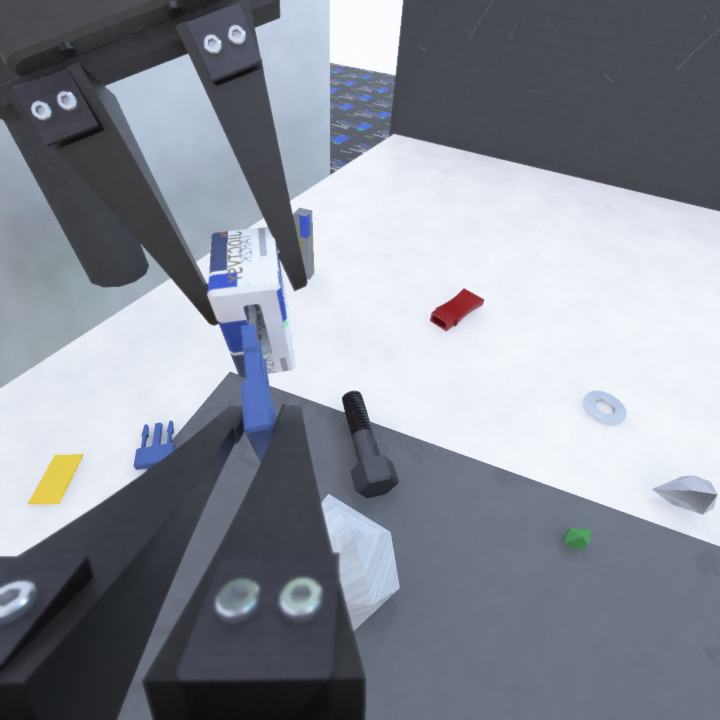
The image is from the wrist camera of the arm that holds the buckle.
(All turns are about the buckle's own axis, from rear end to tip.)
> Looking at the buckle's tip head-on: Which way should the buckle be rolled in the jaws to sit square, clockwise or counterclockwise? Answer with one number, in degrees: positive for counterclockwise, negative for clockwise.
-0.9
